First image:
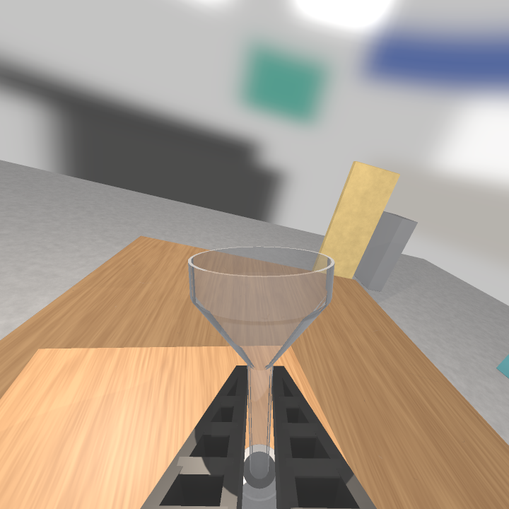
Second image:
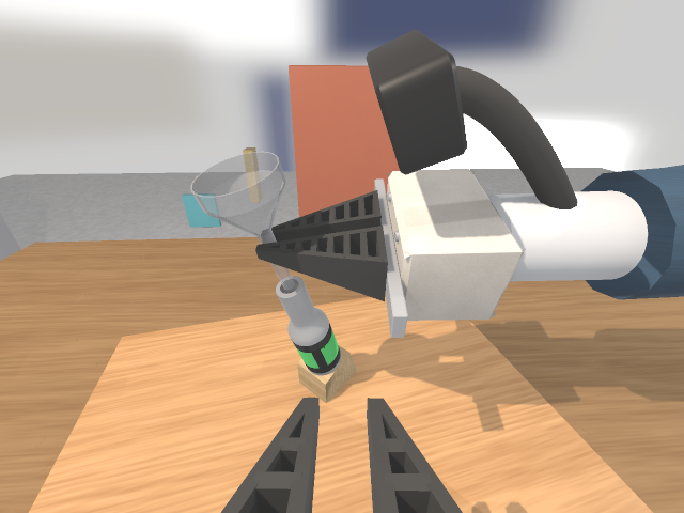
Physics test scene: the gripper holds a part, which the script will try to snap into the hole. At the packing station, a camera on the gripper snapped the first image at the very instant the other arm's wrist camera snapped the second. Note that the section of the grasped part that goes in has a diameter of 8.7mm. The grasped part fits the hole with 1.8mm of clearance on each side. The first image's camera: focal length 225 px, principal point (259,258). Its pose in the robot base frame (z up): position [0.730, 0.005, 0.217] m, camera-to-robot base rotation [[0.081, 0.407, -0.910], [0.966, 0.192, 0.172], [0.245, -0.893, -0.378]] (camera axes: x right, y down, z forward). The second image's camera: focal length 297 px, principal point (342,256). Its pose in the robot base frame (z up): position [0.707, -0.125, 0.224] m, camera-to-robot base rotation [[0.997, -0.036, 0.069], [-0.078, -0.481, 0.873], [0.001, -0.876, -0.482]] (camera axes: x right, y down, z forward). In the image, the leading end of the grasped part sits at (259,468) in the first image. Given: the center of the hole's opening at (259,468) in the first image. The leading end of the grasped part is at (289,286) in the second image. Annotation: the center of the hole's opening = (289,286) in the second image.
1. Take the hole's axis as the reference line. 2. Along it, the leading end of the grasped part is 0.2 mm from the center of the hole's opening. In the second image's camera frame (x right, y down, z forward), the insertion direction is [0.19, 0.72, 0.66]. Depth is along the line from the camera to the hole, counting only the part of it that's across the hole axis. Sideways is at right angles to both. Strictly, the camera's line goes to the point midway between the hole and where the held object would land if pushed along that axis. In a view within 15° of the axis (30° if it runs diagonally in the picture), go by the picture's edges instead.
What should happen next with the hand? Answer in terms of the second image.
It's lined up and straight, so slide it straight in.
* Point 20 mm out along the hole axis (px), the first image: (259,423)
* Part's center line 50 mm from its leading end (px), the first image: (260,346)
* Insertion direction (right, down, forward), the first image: [0.00, 0.98, 0.20]
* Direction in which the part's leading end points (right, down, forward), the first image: [-0.01, 0.98, 0.20]
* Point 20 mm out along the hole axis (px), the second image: (278,264)
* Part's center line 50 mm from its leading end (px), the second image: (259,223)
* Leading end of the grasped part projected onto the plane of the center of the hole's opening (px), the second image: (289,286)
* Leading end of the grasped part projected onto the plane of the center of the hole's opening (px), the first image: (259,468)
